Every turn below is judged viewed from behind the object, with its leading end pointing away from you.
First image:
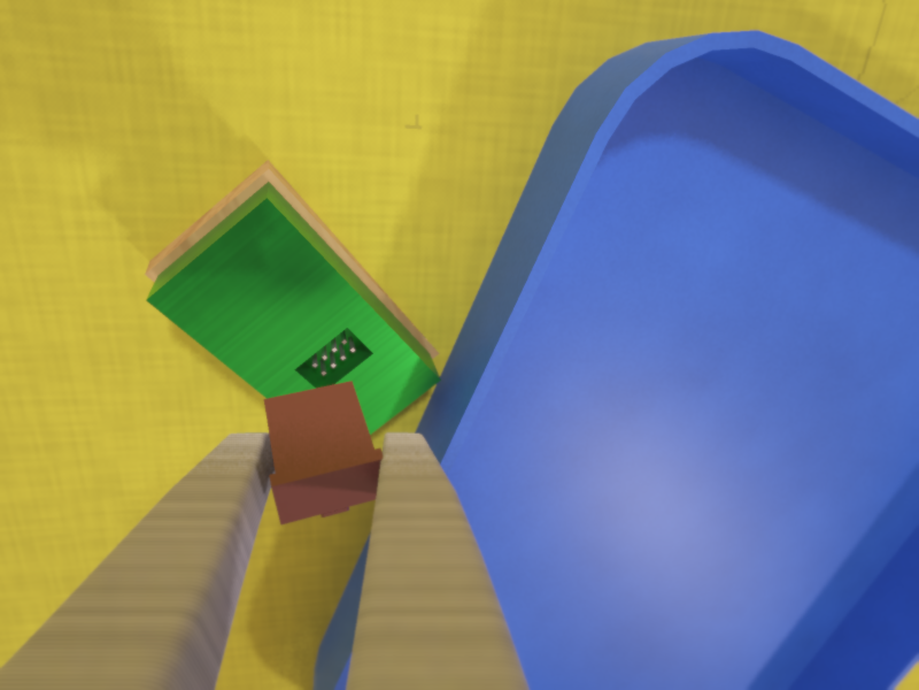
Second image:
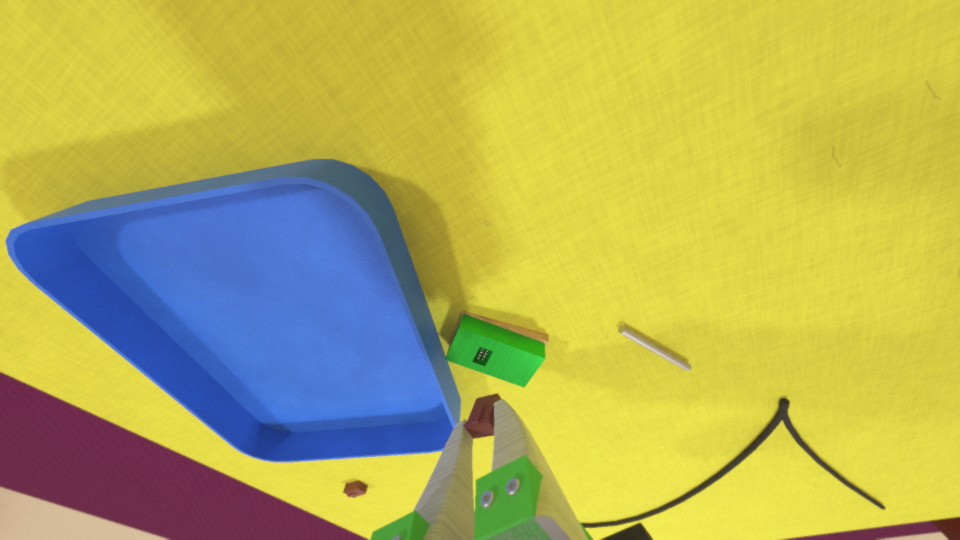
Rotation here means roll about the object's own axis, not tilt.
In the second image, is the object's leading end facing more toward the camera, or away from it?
Away
